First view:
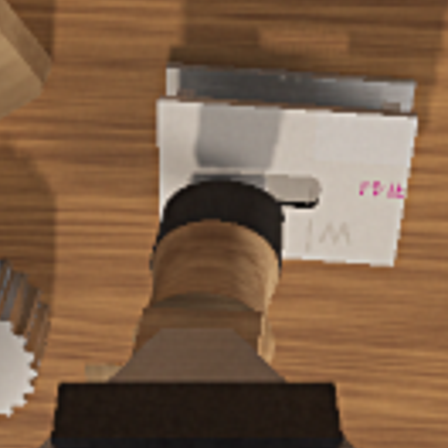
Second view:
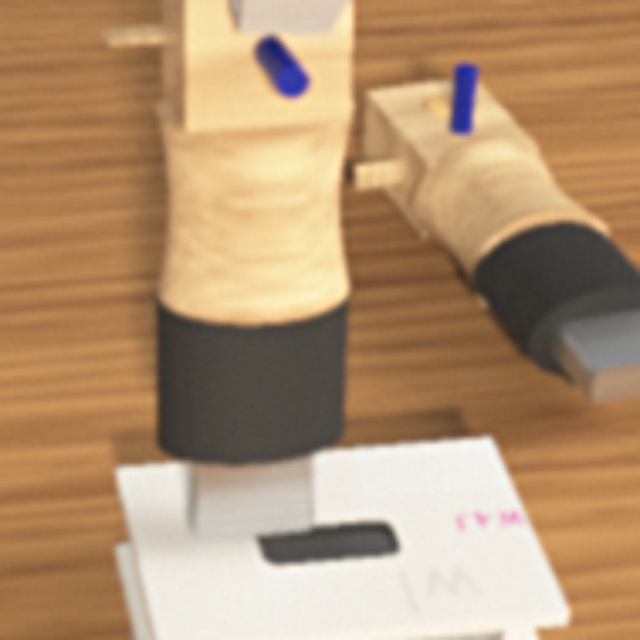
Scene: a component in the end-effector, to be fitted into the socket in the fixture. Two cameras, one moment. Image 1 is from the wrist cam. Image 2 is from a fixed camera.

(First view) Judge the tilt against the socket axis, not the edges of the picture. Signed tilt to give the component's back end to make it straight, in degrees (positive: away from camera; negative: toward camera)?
+8°

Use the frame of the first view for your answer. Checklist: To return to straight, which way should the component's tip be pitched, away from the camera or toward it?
The tip should be pitched 8° toward the camera.

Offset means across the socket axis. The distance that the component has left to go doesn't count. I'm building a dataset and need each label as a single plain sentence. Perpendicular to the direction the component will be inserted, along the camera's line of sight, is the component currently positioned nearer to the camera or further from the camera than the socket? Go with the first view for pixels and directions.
It is positioned nearer to the camera.

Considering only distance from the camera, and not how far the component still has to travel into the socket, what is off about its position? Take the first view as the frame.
It is too close to the camera

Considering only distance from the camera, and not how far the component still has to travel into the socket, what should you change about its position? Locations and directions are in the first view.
Move it farther from the camera

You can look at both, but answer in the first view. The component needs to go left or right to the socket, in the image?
Right
